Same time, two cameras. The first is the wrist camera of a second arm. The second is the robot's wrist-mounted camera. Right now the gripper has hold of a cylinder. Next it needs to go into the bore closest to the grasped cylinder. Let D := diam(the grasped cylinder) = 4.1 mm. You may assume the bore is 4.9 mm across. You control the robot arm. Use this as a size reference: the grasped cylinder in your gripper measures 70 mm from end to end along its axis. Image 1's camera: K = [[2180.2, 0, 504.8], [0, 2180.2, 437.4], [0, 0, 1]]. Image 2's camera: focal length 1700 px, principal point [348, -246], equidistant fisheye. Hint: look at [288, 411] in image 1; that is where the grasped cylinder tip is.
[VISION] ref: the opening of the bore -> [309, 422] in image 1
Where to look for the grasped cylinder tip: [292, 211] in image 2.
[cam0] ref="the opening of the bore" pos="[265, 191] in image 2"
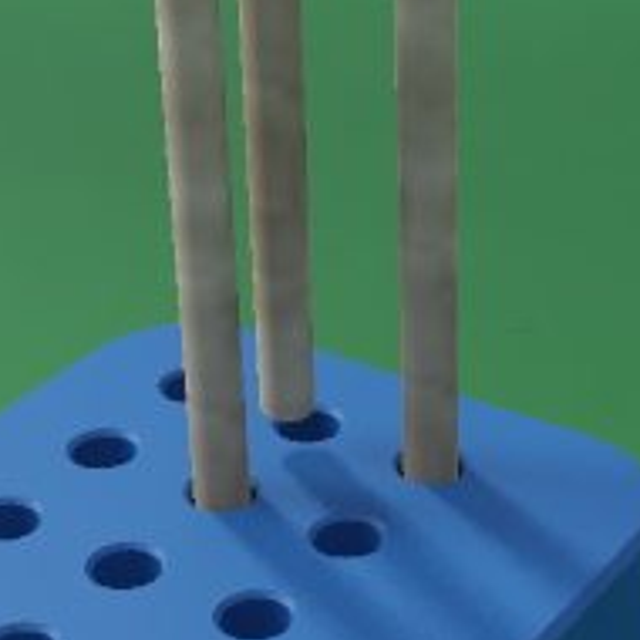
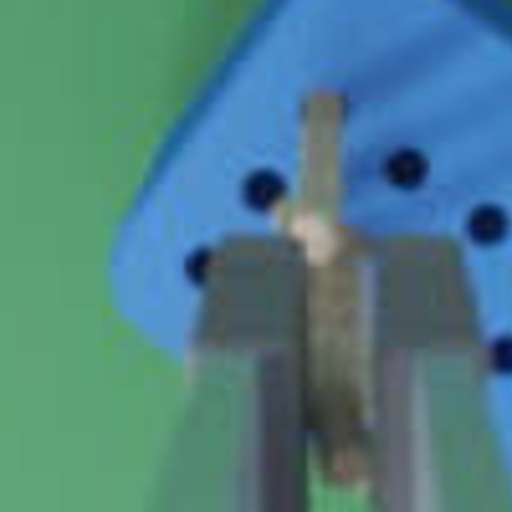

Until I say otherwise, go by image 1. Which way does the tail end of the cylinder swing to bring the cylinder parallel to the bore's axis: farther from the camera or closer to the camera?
farther

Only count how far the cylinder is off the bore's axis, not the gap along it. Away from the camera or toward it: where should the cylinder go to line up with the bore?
Away from it

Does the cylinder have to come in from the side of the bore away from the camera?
No

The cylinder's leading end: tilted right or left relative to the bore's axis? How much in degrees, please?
0°

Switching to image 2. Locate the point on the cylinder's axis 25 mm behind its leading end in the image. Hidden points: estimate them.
[306, 280]

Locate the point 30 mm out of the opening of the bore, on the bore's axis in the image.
[249, 272]

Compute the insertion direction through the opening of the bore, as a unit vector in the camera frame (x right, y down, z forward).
[0.00, 0.00, 1.00]

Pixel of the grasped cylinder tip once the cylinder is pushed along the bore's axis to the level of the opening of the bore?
[293, 204]

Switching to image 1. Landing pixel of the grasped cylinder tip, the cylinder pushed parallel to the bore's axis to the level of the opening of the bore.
[289, 444]
